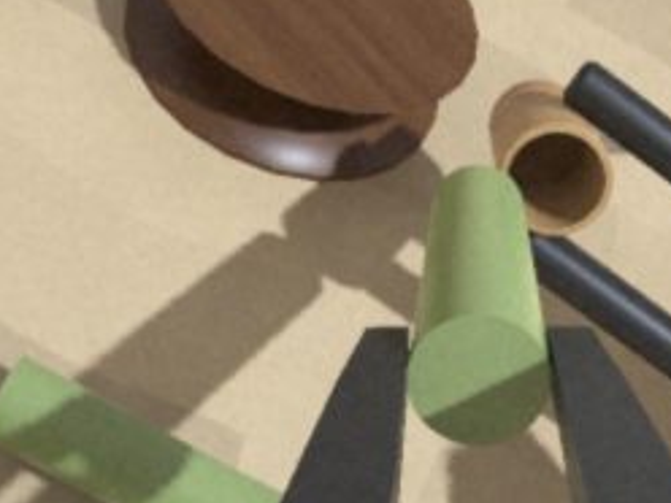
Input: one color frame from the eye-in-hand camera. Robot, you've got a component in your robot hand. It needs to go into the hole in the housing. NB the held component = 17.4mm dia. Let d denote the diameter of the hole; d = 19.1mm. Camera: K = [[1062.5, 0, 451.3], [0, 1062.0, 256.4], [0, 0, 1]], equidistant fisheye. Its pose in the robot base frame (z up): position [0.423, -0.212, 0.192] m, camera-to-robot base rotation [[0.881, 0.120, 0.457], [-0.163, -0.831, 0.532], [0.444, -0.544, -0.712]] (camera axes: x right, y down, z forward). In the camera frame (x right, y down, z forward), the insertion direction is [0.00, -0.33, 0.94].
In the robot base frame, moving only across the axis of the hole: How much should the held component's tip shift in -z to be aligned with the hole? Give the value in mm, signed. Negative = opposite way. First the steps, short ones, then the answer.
Move right ≈ 15.8 mm, along [0.80, -0.03, 0.60]
Move away from the camera ≈ -2.2 mm, along [0.45, -0.63, -0.63]
z: 15.8 × 0.6 + -2.2 × -0.63 = 10.9 mm
Answer: -10.9
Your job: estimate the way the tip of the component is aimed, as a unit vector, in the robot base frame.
[0.42, 0.76, -0.50]
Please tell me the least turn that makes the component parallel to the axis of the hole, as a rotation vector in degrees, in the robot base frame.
[1, 0, 1]
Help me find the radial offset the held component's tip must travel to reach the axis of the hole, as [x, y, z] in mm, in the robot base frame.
[11.7, 1.0, 10.8]
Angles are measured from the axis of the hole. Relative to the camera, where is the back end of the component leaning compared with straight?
Toward the camera
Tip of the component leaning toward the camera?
No
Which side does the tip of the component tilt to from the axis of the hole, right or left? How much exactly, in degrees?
1° right
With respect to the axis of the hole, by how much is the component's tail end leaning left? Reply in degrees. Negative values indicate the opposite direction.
1
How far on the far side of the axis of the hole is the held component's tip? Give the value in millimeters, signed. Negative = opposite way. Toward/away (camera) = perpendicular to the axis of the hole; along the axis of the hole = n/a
2.2
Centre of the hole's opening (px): (556, 180)
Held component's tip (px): (477, 209)
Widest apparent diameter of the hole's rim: 100 px
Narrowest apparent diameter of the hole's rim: 96 px
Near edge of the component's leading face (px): (467, 165)
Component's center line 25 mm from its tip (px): (477, 248)
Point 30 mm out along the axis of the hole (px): (573, 228)
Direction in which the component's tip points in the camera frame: [0.02, -0.30, 0.95]
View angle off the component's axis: 15°
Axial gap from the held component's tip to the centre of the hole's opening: 0.4 mm
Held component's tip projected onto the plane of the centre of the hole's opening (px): (477, 208)
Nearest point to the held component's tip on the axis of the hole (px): (556, 181)
